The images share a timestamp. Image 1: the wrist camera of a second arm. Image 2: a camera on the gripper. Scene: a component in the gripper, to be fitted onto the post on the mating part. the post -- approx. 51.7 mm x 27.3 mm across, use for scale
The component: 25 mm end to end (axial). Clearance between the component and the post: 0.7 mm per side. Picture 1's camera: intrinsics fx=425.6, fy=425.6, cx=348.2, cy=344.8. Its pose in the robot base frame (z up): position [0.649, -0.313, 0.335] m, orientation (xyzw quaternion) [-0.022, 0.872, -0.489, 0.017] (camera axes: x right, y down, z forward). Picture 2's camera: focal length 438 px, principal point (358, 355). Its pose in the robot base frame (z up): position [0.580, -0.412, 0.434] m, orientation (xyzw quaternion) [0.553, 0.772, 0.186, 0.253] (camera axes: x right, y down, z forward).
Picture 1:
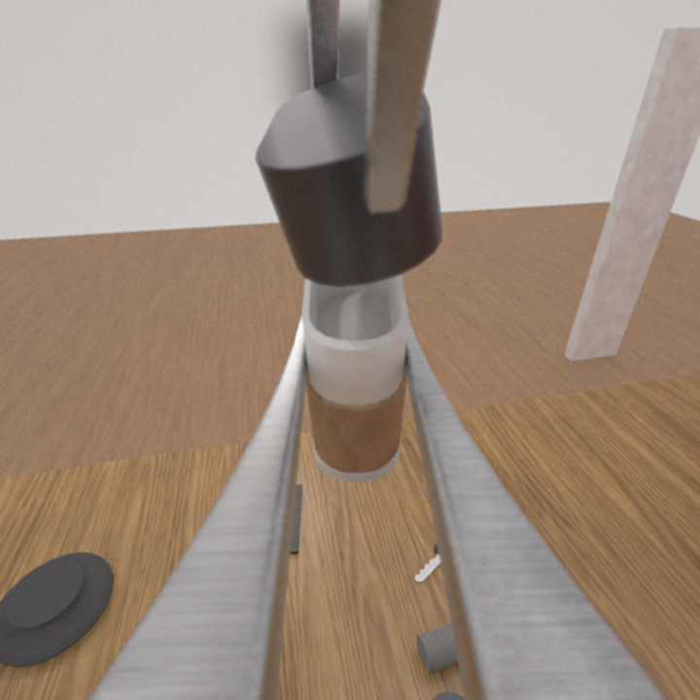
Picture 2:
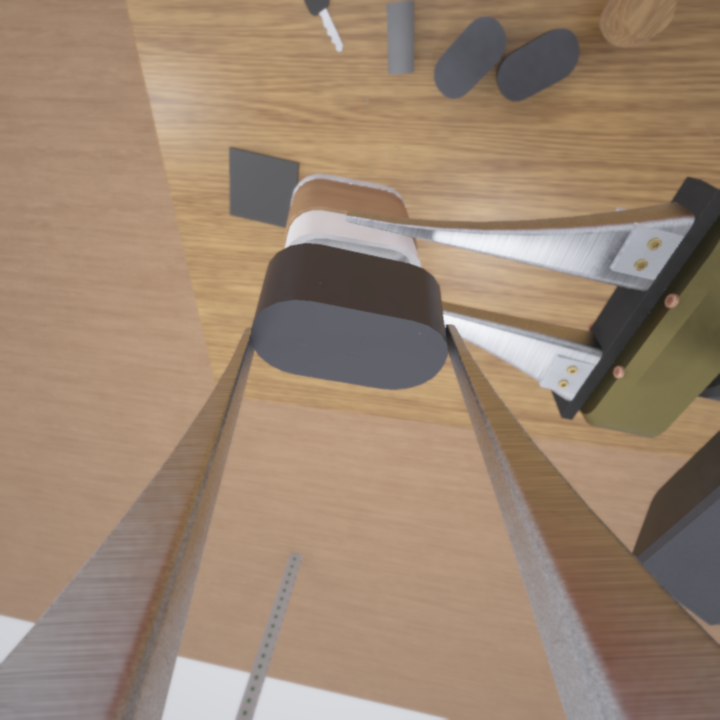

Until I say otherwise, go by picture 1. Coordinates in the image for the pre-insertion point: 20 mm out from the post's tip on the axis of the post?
(352, 217)
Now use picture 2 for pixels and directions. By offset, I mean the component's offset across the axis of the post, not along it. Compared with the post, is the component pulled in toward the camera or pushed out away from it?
Pulled in
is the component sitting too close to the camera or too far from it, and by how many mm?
too close to the camera, 4 mm
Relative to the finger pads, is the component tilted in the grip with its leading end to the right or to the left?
Right
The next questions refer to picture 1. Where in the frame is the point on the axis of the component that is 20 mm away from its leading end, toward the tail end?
(347, 132)
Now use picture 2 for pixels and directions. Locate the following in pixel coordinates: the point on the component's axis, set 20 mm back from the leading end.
(350, 338)
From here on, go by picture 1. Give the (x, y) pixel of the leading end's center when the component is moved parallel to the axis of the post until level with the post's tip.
(366, 281)
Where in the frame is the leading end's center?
(366, 216)
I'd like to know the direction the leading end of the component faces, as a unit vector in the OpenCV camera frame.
[0.24, 0.71, 0.66]
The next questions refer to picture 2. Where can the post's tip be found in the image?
(352, 274)
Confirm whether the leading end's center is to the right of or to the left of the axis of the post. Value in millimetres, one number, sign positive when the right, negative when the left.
0
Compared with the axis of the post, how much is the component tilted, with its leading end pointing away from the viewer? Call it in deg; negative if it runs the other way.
-12
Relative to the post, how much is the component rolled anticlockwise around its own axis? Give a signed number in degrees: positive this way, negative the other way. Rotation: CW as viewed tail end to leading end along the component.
-2
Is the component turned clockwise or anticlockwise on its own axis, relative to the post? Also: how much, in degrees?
Clockwise, 2 degrees
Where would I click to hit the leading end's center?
(353, 292)
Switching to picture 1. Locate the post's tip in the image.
(353, 283)
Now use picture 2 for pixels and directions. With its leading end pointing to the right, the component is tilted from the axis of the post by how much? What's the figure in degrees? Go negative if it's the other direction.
+5
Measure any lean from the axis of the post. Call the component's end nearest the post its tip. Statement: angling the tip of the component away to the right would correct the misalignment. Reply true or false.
false
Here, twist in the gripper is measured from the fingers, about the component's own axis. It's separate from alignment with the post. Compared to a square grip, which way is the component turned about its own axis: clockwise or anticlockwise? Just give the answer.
Clockwise
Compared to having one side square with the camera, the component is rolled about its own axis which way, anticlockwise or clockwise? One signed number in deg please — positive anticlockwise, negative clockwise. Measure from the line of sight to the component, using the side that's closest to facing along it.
-10
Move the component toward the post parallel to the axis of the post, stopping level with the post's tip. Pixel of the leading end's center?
(352, 265)
